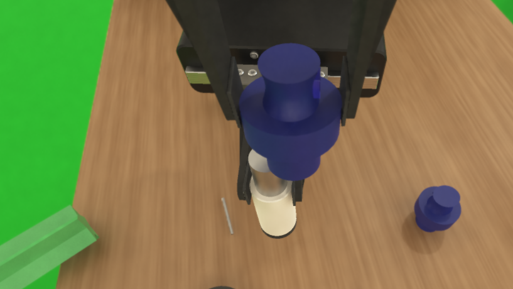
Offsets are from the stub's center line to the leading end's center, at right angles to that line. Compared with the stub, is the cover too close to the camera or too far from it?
Too close
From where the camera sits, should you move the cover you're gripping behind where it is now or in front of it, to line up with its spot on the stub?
Behind
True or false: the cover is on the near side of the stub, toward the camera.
True
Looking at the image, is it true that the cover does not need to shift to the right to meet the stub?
Yes
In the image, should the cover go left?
Yes
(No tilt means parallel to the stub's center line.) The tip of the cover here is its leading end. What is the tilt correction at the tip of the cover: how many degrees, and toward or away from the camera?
6° away from the camera
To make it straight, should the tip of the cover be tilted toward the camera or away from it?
The tip should be tilted 6° away from the camera.
